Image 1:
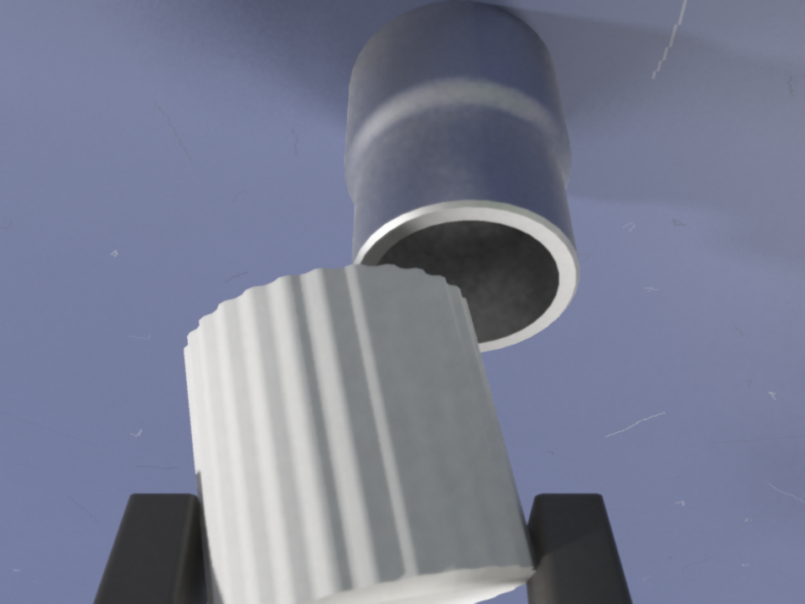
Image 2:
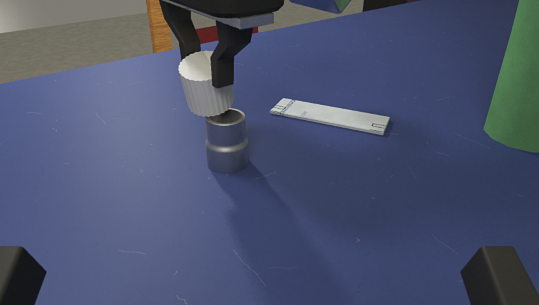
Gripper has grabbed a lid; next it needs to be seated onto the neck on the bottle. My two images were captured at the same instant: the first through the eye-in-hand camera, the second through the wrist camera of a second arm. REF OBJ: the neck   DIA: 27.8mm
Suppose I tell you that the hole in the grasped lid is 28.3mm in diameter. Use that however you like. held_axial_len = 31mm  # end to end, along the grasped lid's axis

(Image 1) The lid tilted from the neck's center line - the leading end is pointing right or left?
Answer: Left
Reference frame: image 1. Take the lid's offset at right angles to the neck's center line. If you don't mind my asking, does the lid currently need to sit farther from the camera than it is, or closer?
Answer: closer
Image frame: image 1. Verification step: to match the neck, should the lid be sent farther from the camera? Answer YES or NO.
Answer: NO
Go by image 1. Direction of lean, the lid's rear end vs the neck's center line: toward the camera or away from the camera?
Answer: Away
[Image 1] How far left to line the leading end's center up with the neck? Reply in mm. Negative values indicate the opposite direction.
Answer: -16.2
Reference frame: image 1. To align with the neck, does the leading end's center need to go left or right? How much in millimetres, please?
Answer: Right, 16.2 mm
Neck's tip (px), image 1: [464, 287]
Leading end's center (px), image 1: [329, 338]
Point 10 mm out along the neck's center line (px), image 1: [469, 353]
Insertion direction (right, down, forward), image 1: [0.00, -0.76, 0.64]
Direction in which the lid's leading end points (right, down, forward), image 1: [-0.20, -0.87, 0.44]
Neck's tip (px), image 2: [225, 115]
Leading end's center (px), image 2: [210, 100]
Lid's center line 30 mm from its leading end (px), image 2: [203, 66]
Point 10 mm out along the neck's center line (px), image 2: [224, 102]
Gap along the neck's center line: 6.3 mm
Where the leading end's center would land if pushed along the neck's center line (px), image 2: [211, 108]
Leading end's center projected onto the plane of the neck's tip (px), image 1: [332, 297]
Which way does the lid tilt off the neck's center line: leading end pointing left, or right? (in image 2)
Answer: Right
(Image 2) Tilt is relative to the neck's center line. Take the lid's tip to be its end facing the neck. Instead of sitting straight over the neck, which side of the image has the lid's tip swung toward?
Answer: Right
